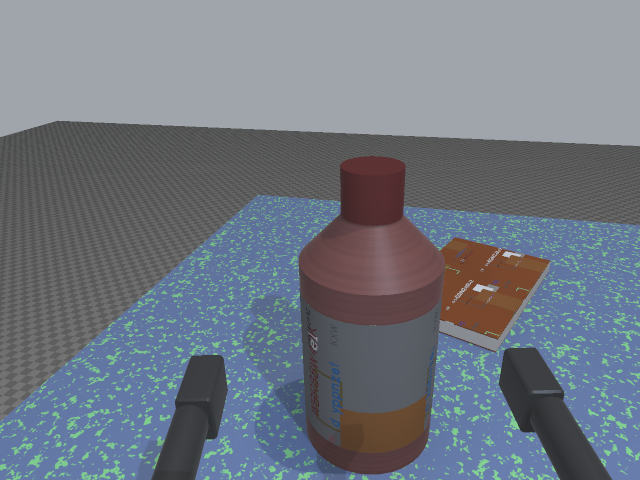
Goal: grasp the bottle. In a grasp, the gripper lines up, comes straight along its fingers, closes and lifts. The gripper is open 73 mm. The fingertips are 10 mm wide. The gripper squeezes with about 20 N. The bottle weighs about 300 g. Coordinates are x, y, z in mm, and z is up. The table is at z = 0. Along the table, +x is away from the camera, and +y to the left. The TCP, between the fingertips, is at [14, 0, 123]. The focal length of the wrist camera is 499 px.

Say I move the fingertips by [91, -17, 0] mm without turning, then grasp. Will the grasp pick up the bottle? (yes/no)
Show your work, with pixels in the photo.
Open fingertips: [301, 230] and [471, 226]
Their height above the table: 123 mm
Way in: clear.
The fingers overlap it by 9 mm from their tips.
They meet a corner or a slope.
That's too steep for friction to hold.
Answer: no

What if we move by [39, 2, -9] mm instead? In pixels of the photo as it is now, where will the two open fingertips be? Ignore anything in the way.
[243, 317] and [455, 312]

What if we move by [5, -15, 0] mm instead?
[283, 360] and [549, 354]

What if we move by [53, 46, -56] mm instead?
[152, 396] and [329, 392]

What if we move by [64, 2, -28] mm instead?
[254, 321] and [434, 317]

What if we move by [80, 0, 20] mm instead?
[255, 198] and [440, 193]

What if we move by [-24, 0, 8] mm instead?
[203, 421] and [542, 414]
